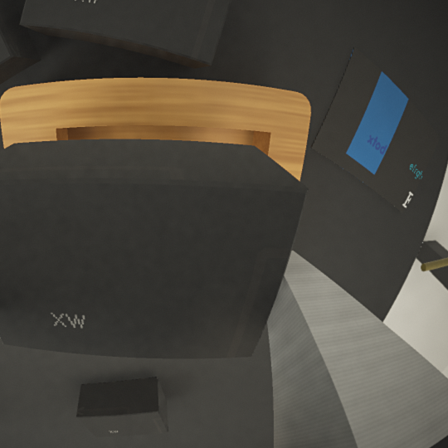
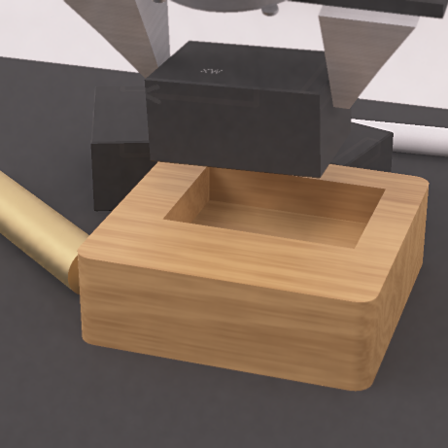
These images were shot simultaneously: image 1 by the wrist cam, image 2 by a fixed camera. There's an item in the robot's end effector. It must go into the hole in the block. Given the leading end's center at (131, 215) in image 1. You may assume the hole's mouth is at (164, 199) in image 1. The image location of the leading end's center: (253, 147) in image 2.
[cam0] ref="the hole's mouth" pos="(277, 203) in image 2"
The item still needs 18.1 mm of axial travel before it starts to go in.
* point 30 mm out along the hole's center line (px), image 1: (174, 251)
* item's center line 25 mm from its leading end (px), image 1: (122, 276)
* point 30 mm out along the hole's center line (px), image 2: (279, 121)
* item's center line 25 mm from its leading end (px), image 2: (250, 76)
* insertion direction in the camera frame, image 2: [-0.03, 0.89, 0.46]
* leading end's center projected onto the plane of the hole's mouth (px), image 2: (252, 195)
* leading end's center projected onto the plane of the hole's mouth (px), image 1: (133, 190)
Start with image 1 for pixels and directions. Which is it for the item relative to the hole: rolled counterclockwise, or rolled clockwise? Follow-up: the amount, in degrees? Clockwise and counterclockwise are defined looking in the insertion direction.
clockwise, 0.4°
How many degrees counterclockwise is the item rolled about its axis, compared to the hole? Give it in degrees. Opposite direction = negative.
-0.4
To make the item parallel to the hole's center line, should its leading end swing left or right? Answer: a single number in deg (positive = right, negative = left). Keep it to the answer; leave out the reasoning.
-2.6
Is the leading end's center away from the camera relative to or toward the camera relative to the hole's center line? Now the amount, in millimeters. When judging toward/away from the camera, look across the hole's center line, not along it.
toward, 4.0 mm
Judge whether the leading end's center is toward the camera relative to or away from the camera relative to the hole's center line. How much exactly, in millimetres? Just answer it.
toward, 4.0 mm
